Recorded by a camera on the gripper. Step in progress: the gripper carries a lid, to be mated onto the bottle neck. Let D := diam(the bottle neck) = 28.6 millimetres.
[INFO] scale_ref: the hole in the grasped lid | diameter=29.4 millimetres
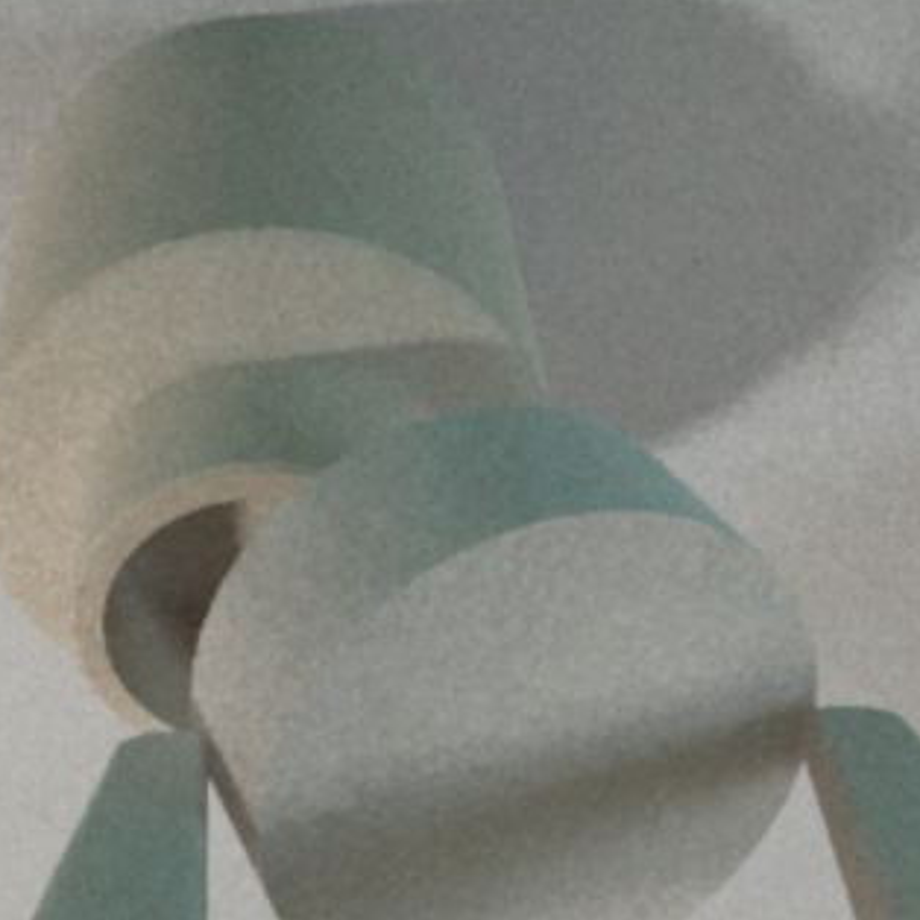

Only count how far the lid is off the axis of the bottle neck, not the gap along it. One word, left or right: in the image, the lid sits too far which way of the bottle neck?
right

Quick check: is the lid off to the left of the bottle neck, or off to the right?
It's off to the right.

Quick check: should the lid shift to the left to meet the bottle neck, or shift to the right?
It should shift to the left.

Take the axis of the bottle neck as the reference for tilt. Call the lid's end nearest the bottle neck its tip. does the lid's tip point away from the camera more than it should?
yes

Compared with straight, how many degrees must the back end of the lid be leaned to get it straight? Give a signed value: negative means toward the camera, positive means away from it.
+4°

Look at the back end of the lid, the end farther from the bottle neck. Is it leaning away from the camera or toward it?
Toward it

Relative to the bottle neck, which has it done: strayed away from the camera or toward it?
toward

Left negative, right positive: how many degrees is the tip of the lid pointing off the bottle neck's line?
-18°

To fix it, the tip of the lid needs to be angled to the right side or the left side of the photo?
It needs to be angled to the right side.
